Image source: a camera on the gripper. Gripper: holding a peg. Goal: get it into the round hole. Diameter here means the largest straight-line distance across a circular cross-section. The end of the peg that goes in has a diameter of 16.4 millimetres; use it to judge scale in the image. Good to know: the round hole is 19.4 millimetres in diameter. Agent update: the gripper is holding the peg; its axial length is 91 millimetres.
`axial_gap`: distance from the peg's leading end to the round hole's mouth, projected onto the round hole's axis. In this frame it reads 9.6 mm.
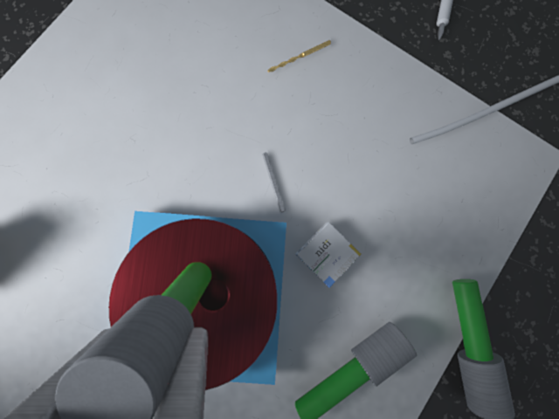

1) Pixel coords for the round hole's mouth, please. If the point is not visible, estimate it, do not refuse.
(212, 295)
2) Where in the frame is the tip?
(198, 274)
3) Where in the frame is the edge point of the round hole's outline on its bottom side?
(212, 311)
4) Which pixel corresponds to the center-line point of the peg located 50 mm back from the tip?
(165, 319)
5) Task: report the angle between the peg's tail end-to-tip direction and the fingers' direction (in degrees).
9 degrees
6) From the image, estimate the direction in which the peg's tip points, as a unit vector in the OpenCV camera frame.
[-0.01, -0.14, 0.99]
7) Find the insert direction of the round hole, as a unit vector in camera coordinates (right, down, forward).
[-0.02, 0.13, 0.99]
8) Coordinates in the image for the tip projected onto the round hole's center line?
(209, 298)
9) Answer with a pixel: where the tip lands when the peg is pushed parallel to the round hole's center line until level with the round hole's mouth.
(202, 272)
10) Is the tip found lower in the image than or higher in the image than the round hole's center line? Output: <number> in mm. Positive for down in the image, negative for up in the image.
-14.4
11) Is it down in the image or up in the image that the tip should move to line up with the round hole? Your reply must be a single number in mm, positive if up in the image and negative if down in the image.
-14.4
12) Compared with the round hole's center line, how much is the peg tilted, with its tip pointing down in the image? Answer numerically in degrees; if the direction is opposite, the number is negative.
-15
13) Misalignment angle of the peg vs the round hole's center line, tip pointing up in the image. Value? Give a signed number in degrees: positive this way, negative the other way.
15
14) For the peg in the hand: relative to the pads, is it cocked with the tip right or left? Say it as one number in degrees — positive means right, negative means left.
0
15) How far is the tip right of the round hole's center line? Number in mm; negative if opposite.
-7.4
